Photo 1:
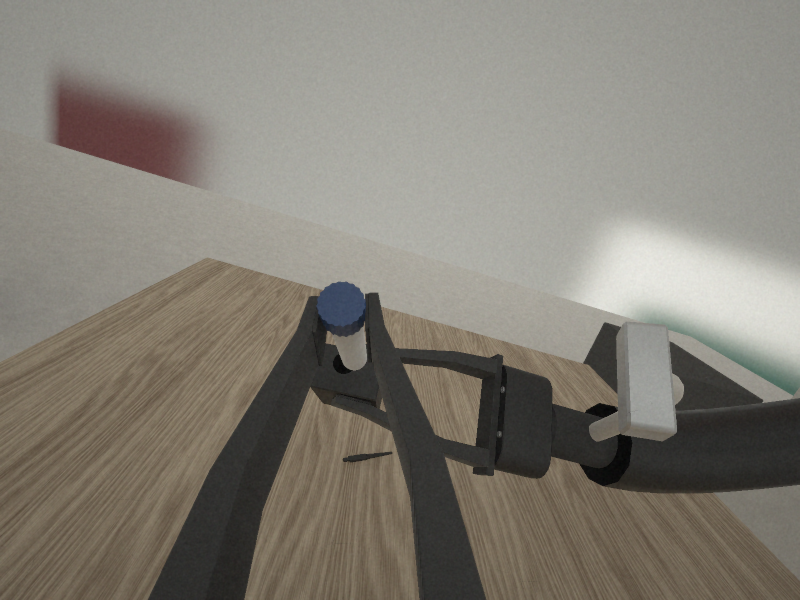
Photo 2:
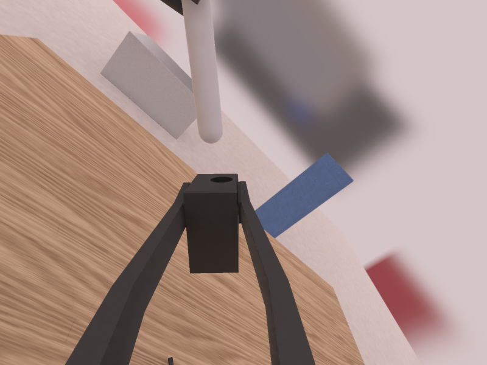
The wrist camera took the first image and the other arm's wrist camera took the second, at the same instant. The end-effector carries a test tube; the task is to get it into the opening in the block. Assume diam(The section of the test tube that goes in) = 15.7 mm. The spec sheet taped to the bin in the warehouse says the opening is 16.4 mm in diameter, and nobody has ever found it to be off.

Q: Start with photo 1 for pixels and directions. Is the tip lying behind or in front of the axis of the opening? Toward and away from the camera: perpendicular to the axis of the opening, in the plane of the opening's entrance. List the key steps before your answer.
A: Photo 1: tip at (355, 360), opening at (344, 362)
Photo 2: tip at (212, 143), opening at (221, 179)
Let g be the gap along the axis, d the offset away from photo 1's camera, and s the offset to the right in photo 1
s ≈ 7.4 mm
In photo 1 it looks -1.0 mm out along the axis: 0.31 g + 0.95 d - 0.04 s = -1.0
In photo 2 it looks 23.9 mm out along the axis: 0.97 g + 0.12 d - 0.23 s = 23.9
Solving: g = 27.6 mm, d = -9.7 mm
Final answer: In front
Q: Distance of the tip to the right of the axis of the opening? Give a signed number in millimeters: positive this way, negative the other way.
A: 7.4
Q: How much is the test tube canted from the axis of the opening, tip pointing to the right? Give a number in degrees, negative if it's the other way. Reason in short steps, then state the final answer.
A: Tip at (355, 360)
50 mm back along its center line: (349, 338)
If it were straight, that would be at (347, 332)
The difference has a component of 0.2 px to the right
At about 1.92 px/mm, that's 0.2 / 1.92 = 0.1 mm
Its tail end leans asin(0.1 / 50) = 0° that way
Final answer: 0
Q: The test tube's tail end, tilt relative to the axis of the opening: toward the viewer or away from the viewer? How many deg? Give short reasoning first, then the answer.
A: If it were straight, the test tube would be seen about 18° from end-on
It's seen about 14° from end-on
Its tail end leans 18 - 14 = 4° toward the viewer, so its tip points away from the viewer
Final answer: Toward, 4°
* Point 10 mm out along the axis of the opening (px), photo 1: (342, 358)
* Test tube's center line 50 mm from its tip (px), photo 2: (202, 57)
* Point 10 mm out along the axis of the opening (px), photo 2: (221, 166)
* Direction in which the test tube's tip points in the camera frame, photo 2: [0.07, 0.95, 0.32]
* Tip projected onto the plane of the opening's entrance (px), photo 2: (213, 183)
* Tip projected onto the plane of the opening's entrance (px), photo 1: (358, 372)
